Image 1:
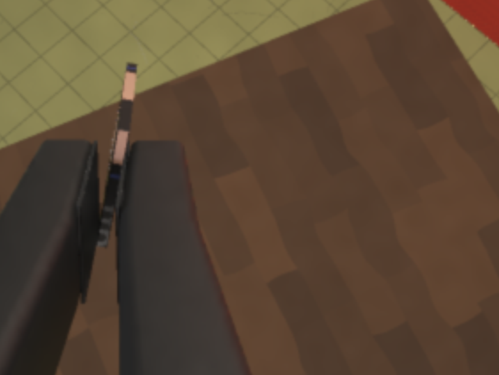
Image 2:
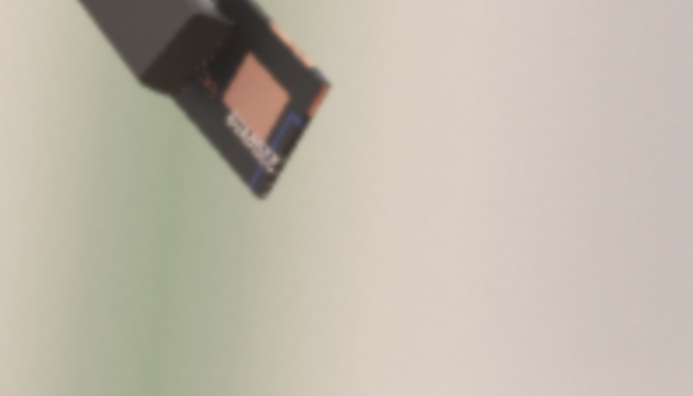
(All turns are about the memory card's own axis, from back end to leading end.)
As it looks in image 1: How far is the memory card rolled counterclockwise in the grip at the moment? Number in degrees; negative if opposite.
-11.1
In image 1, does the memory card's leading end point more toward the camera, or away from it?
away
